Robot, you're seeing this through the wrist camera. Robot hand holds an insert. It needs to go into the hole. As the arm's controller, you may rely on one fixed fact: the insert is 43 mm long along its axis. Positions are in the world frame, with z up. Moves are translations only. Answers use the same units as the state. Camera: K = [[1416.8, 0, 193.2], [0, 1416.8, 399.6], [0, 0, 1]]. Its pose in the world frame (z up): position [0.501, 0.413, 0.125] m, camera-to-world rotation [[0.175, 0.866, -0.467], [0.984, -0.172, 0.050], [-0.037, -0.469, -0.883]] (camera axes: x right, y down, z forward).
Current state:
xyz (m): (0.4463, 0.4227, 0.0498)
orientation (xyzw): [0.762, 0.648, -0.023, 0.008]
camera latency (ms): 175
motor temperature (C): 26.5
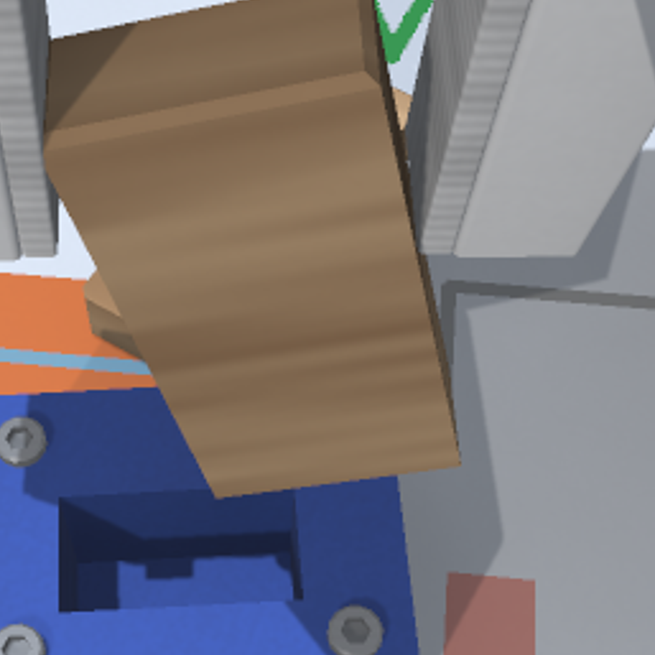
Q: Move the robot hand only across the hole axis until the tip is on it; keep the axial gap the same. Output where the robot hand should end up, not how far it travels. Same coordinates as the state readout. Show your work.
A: Now at (0.4463, 0.4227, 0.0498)
Move by (0.0000, -0.0138, 0.0000)
x: 0.4463 + 0.0000 = 0.4463
y: 0.4227 - 0.0138 = 0.4089
z: 0.0498 + 0.0000 = 0.0498
Answer: (0.4463, 0.4089, 0.0498)
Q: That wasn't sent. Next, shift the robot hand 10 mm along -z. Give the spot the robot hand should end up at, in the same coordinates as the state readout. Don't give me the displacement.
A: (0.4463, 0.4227, 0.0398)
